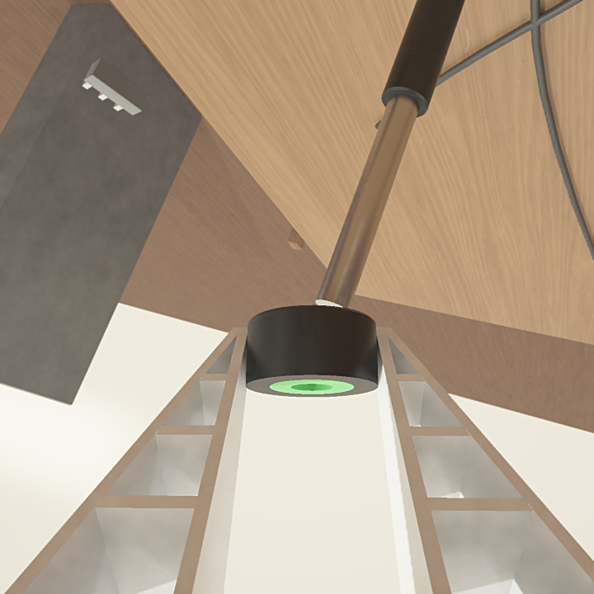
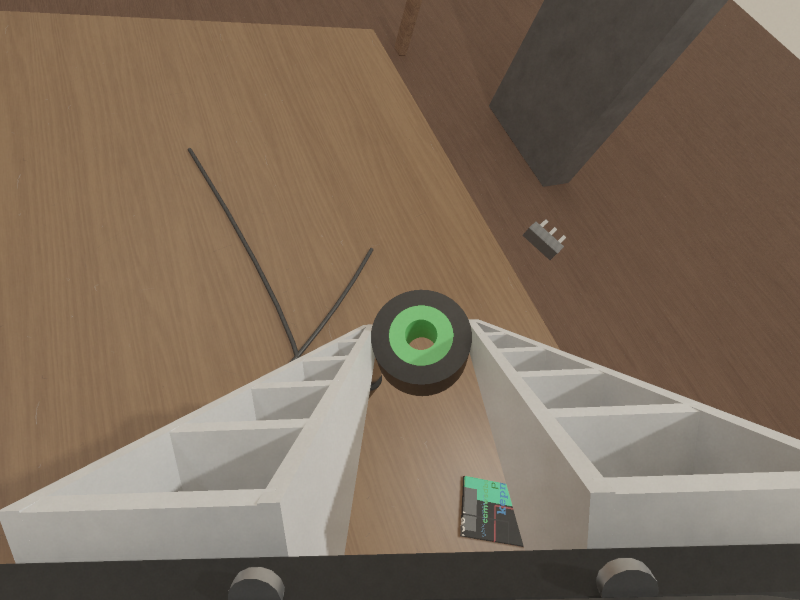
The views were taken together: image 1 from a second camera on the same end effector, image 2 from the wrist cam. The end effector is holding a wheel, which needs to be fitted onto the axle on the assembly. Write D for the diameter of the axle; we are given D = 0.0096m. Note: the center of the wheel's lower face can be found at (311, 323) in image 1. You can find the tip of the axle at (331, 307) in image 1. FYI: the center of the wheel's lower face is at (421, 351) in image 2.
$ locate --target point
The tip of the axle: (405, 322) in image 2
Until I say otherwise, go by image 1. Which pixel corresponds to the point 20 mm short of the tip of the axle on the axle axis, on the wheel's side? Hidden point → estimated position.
(307, 375)

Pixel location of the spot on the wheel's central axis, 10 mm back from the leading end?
(311, 362)

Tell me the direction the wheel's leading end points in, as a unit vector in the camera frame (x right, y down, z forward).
[0.01, -0.95, 0.31]

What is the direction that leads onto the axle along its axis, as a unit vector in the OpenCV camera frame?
[0.34, -0.91, 0.24]

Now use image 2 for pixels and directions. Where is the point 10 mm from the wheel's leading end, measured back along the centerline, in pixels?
(421, 341)

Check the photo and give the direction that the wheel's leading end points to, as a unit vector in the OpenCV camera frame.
[0.06, 0.44, 0.90]

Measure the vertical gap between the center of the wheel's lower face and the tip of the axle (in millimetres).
9.6 mm

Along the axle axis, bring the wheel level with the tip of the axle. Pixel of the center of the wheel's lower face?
(413, 360)

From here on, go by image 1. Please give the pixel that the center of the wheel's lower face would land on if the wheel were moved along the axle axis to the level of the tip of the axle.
(324, 288)

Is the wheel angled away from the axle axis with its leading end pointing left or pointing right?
left

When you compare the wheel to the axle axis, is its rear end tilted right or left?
right

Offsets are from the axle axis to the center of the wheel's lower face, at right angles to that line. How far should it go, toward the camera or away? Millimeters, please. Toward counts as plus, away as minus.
-15.1 mm

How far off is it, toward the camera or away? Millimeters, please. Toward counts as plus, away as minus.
+15.1 mm

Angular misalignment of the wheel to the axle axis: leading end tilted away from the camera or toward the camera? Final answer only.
away

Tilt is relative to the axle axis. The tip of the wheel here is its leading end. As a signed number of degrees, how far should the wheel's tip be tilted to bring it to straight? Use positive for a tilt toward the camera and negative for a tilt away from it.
+4°

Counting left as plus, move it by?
-3.5 mm

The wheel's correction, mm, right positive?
3.5 mm

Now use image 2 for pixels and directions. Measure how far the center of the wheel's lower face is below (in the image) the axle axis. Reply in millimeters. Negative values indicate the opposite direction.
+15.2

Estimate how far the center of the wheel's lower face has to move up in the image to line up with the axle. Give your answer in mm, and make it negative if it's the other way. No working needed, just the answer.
+15.2
